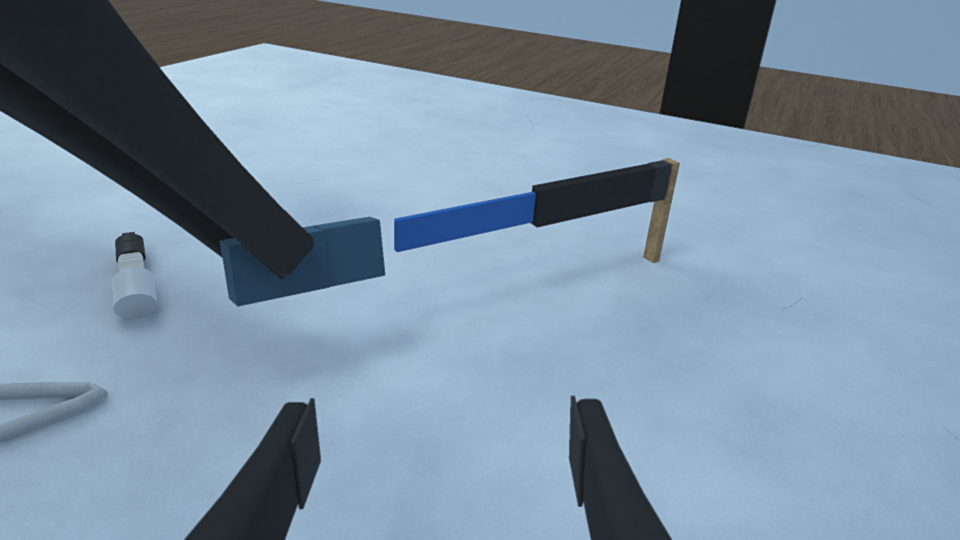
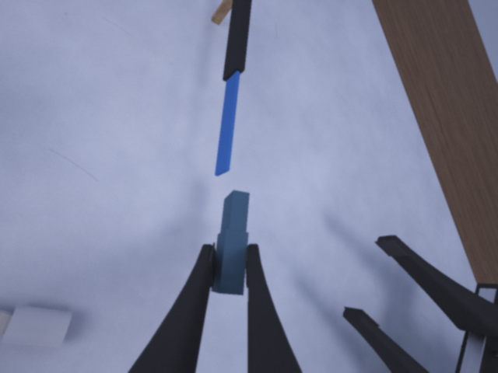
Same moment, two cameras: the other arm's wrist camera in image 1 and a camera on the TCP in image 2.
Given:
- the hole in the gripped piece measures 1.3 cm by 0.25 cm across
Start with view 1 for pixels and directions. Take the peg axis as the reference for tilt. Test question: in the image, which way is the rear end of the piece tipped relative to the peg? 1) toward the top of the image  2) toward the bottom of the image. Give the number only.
1
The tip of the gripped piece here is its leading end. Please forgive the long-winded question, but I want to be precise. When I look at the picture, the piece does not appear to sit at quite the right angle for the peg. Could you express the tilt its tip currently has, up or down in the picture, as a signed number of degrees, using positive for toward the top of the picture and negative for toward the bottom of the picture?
-1.6°
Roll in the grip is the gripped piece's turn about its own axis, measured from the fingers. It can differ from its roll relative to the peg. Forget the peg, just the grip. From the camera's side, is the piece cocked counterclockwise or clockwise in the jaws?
clockwise
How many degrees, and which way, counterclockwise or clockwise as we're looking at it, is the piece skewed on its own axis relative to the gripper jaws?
18.8 degrees clockwise
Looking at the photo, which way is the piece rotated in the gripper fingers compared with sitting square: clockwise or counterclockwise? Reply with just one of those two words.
clockwise
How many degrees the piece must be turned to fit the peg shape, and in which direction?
15.9° clockwise
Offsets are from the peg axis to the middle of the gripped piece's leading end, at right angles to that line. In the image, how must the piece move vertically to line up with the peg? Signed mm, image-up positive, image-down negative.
+2.2 mm
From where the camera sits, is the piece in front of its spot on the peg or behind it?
in front
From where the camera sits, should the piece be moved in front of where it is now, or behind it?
behind
